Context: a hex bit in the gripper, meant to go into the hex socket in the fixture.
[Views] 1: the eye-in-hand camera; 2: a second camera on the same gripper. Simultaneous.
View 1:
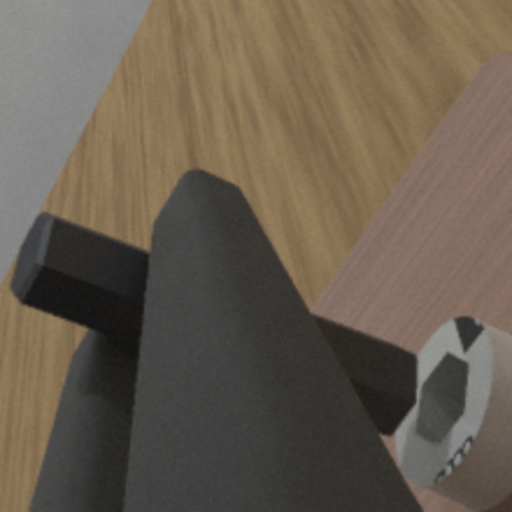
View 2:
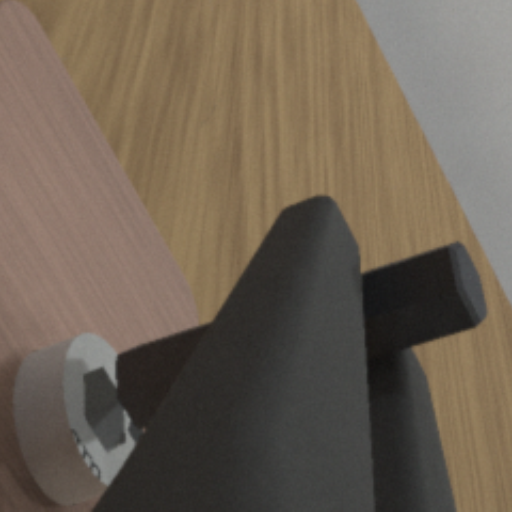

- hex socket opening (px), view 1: [441, 398]
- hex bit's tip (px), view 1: [397, 391]
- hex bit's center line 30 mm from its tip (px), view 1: [61, 267]
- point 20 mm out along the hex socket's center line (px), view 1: [224, 301]
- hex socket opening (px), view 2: [104, 408]
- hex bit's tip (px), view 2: [133, 388]
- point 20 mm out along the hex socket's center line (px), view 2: [303, 338]
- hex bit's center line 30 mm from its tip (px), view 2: [440, 291]
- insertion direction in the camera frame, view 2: [-0.91, 0.38, 0.19]
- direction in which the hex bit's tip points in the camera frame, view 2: [-0.89, 0.36, 0.27]
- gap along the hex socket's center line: 3.6 mm
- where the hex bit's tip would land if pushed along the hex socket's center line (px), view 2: [99, 400]
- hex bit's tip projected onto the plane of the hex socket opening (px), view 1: [435, 408]
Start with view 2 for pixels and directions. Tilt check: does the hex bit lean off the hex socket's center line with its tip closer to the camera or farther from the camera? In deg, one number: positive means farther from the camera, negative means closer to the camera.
4
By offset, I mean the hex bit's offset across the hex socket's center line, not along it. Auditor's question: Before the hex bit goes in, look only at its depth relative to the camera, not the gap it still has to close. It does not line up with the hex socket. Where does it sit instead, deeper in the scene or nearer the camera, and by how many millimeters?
Nearer the camera, 0.6 mm
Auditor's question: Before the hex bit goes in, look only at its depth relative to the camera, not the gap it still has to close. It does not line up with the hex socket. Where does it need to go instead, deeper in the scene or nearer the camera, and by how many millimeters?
Deeper in the scene, 0.6 mm
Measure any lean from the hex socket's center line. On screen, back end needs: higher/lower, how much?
Higher, 2°
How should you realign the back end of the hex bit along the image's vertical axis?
Tilt it up
